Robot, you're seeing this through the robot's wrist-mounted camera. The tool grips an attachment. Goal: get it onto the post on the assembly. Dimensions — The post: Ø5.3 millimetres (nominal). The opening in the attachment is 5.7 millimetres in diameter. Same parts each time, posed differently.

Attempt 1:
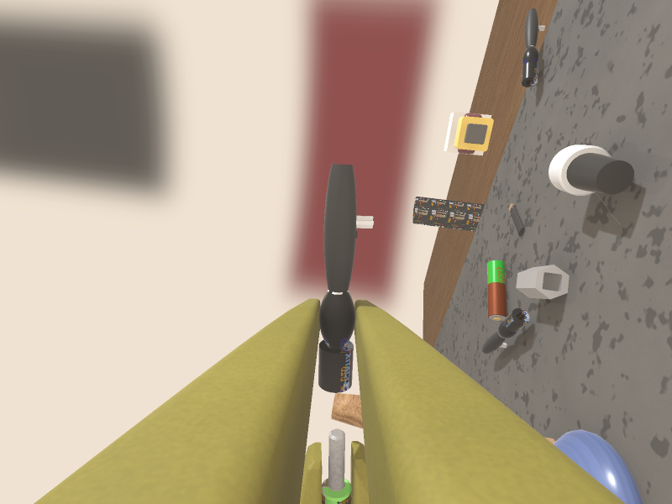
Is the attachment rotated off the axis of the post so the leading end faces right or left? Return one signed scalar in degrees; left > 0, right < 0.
1
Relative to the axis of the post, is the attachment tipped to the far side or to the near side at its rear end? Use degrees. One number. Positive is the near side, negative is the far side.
1
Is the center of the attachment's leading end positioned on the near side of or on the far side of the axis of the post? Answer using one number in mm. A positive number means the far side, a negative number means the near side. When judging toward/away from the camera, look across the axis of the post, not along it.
10.1
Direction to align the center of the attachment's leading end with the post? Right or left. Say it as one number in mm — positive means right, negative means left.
0.9
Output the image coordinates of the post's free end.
(337, 432)
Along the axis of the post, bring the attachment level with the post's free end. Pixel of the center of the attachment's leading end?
(334, 413)

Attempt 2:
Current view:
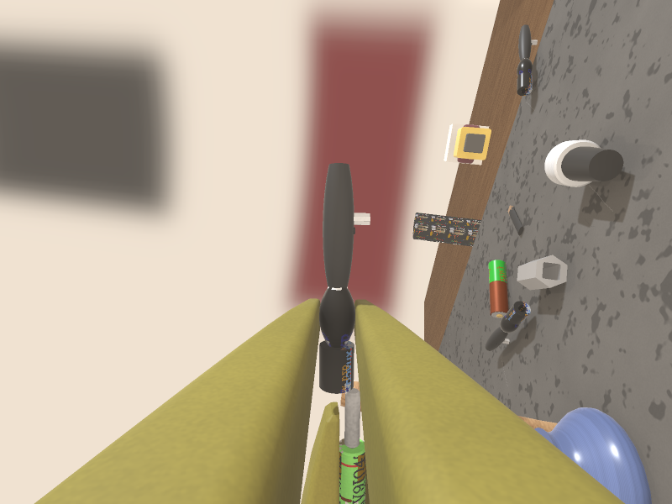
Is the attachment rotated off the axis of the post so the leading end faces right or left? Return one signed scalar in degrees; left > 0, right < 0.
0
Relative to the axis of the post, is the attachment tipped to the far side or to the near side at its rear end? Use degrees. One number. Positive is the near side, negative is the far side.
-3
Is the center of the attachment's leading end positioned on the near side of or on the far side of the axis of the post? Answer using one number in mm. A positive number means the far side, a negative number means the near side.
-2.5
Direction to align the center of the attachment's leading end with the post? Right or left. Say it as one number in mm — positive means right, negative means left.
5.6
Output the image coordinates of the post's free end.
(353, 390)
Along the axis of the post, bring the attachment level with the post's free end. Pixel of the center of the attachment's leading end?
(336, 394)

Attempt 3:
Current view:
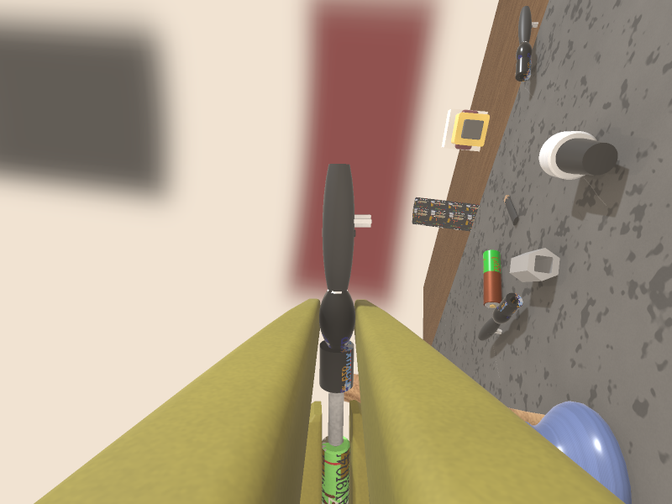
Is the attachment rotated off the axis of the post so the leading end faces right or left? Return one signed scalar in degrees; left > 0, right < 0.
0
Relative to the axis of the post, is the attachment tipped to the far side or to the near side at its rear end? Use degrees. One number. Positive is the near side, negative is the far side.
0
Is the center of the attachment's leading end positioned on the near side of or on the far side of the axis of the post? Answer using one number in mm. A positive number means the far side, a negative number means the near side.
0.0
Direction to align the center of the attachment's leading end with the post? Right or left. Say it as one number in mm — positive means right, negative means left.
0.0
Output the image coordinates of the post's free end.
(336, 390)
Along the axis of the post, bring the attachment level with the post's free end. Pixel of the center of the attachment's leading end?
(336, 390)

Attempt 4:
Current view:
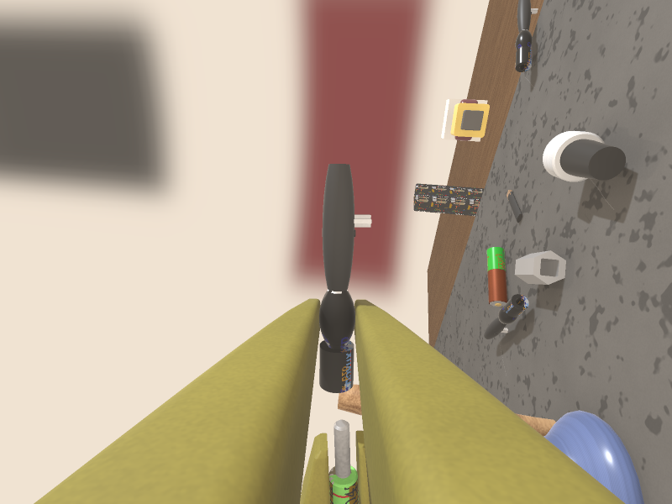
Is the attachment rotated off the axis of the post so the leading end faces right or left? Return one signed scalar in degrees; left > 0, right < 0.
2
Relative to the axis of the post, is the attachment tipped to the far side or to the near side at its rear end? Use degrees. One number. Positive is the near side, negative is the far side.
-2
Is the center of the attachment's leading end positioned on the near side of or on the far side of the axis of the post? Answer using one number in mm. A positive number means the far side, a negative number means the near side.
4.5
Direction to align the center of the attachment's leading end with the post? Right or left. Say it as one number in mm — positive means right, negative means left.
1.3
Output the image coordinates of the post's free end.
(341, 423)
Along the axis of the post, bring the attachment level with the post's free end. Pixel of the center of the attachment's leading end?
(337, 414)

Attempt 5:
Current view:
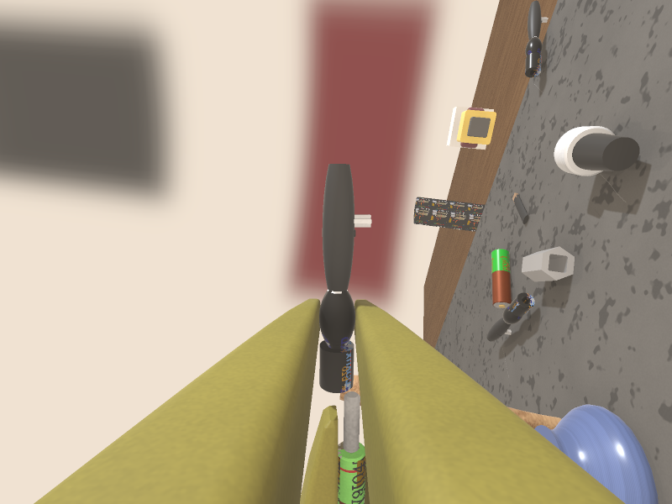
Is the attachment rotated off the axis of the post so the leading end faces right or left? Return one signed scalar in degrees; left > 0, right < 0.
0
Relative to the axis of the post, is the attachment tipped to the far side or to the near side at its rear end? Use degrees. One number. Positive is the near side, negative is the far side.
0
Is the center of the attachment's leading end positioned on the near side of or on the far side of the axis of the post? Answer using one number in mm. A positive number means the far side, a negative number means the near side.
5.0
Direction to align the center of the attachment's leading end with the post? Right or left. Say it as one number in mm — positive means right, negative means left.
5.4
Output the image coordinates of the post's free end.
(352, 394)
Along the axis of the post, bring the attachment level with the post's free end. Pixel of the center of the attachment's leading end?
(336, 385)

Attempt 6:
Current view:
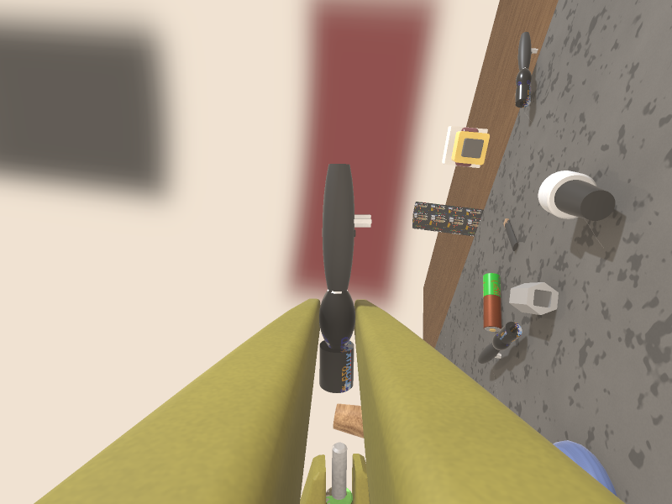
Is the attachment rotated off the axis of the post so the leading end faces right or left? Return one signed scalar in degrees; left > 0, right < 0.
0
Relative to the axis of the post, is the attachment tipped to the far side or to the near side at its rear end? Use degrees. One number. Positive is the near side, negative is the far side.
0
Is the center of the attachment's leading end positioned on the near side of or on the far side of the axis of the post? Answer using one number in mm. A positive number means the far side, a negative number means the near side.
0.4
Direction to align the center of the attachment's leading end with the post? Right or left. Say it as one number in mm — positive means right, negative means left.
1.5
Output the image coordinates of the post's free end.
(339, 446)
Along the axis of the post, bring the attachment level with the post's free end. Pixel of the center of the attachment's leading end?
(335, 445)
